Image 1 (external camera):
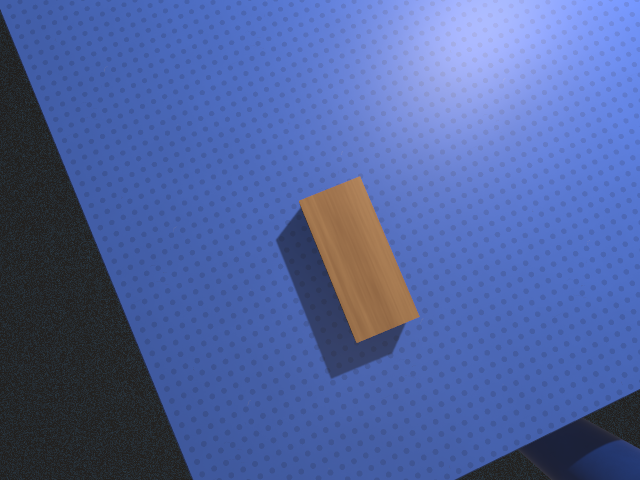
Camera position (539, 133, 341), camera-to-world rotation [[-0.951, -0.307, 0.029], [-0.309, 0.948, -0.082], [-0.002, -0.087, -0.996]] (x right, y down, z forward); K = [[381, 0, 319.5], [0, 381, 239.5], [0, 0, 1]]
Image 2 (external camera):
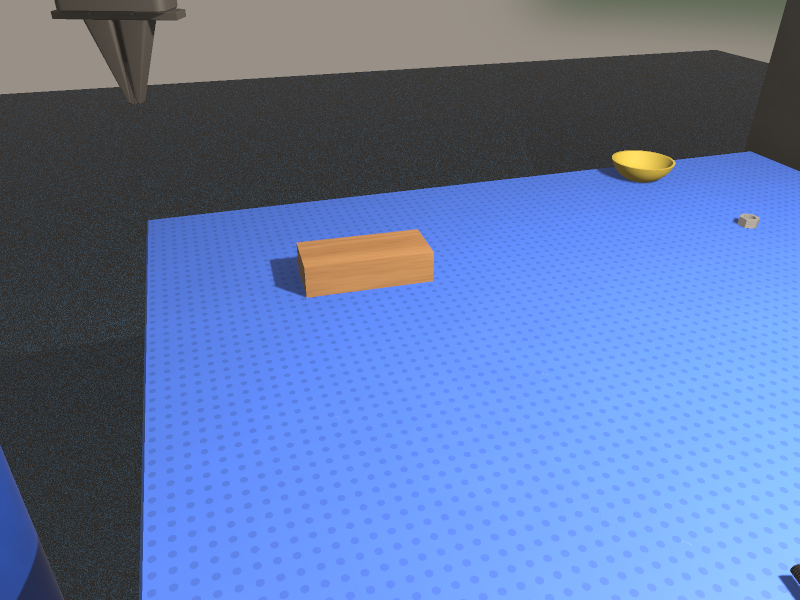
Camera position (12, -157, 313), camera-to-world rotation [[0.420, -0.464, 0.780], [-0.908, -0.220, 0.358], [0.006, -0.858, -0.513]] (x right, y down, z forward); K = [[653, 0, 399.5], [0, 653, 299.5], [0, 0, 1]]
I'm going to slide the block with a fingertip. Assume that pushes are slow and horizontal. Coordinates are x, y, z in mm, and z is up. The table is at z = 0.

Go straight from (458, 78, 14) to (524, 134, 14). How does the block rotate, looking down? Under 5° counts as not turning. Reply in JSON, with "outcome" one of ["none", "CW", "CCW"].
{"outcome": "CW"}
